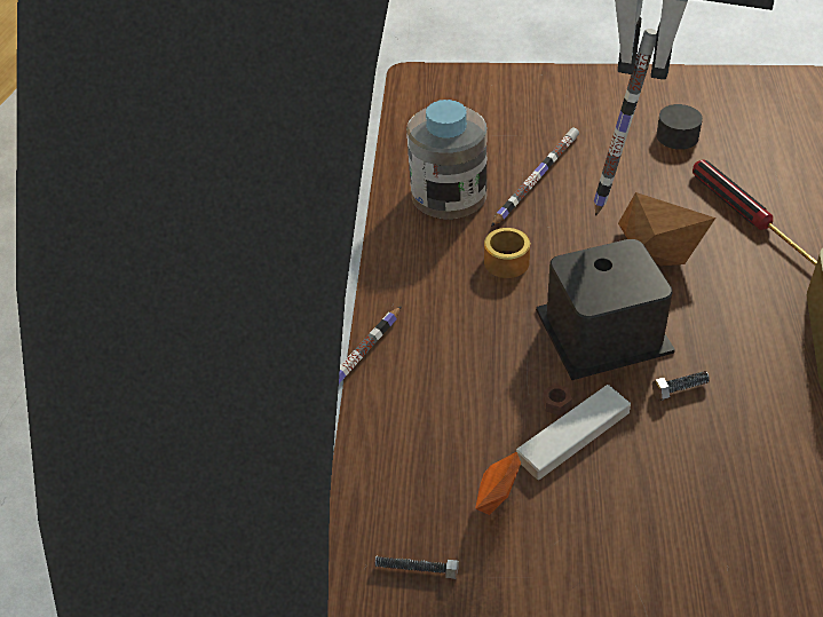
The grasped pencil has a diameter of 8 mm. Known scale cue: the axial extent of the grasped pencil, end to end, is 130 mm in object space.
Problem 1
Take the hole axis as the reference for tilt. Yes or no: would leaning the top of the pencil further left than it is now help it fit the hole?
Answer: yes
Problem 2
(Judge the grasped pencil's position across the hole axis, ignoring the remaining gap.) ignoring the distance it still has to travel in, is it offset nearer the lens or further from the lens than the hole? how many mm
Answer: further from the lens, 29 mm
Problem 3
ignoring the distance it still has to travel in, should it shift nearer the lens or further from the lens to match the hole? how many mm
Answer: nearer the lens, 29 mm
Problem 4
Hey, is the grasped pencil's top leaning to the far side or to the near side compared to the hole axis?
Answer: far side
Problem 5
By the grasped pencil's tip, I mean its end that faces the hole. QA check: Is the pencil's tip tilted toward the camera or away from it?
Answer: The tip is tilted 3° toward the camera.
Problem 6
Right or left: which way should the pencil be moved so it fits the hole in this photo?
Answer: right
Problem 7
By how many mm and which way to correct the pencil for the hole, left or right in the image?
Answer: 8 mm right
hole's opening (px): (603, 264)
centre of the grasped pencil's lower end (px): (595, 215)
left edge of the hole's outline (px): (594, 263)
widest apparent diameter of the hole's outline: 18 px
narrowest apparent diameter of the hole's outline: 12 px
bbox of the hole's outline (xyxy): [594, 258, 612, 270]
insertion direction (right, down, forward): [-0.01, 0.68, 0.73]
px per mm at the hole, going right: 1.6
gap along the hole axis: 15 mm
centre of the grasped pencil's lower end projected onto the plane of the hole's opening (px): (594, 232)
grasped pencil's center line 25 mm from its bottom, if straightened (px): (599, 184)
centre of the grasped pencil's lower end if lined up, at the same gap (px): (605, 247)
